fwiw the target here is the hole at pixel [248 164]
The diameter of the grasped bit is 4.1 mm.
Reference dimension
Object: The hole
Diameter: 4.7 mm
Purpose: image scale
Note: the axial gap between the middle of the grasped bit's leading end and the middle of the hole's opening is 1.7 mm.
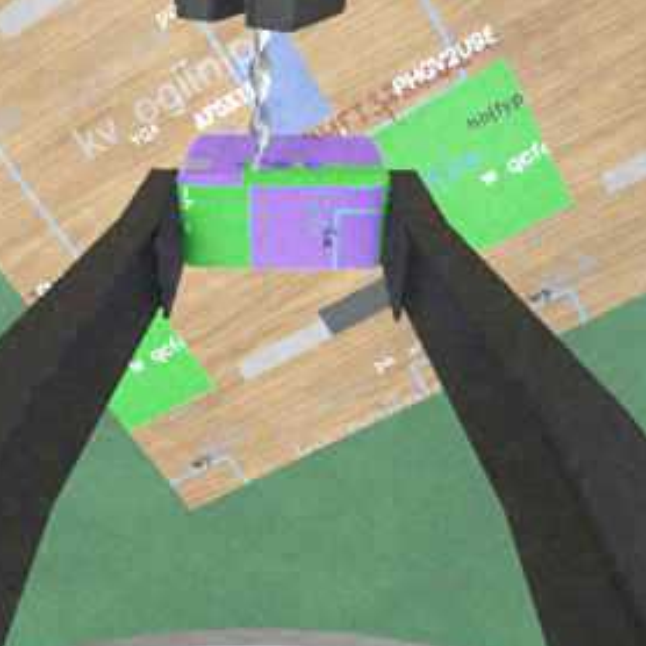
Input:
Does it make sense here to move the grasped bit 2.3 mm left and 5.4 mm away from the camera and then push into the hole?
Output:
No. Tilt the grasped bit's tail end 9° away from the camera, pivoting on its leading end. Then make that move, and slide it straight in.
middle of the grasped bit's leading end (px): [259, 167]
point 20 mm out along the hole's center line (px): [245, 65]
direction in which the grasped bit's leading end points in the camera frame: [-0.03, 0.80, 0.60]
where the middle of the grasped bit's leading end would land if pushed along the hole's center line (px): [259, 175]
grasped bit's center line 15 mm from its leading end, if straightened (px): [258, 91]
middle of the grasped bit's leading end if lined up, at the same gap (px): [247, 156]
